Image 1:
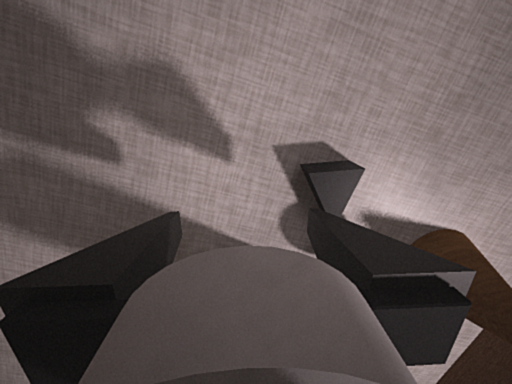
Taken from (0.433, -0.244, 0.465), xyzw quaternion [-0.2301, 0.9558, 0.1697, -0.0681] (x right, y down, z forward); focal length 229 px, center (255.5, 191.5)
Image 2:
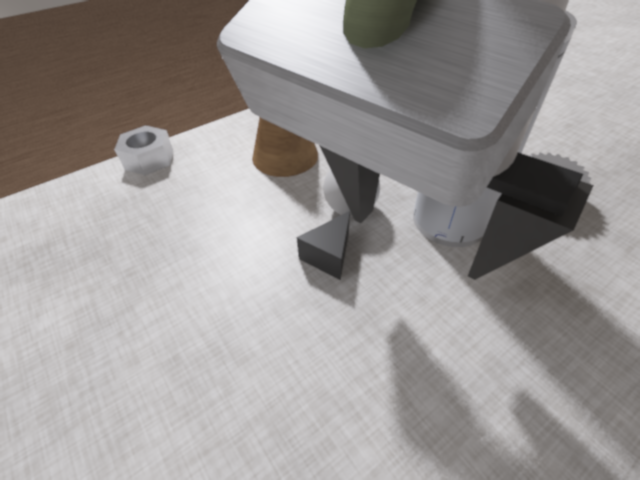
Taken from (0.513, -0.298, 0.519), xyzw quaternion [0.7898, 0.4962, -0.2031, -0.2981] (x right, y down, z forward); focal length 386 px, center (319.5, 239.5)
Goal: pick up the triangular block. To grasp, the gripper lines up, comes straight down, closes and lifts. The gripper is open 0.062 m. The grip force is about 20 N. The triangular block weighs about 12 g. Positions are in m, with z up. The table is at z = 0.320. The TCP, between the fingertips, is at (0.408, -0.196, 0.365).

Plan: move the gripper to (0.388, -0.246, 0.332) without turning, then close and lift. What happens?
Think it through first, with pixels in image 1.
Open fingertips: (261, 139) and (367, 139)
Their height above the table: 0.012 m
Way in: clear.
Between the pads: nothing. They close 0.008 m to the side of it.
Answer: The fingers miss it, and close on air.

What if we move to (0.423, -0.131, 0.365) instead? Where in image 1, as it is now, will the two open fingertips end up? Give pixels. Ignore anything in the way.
(113, 306) and (225, 301)

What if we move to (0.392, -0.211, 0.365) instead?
(225, 212) and (351, 209)

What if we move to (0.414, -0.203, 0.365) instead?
(175, 207) and (305, 205)

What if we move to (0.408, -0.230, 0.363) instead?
(209, 161) and (345, 160)
